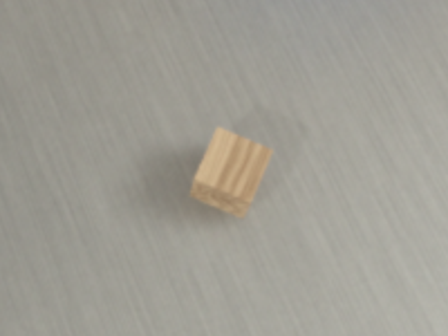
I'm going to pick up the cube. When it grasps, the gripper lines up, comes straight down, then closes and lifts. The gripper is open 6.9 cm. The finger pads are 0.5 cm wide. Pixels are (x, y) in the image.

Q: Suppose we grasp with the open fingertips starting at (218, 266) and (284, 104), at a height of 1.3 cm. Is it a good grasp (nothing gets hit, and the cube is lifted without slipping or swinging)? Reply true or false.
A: true
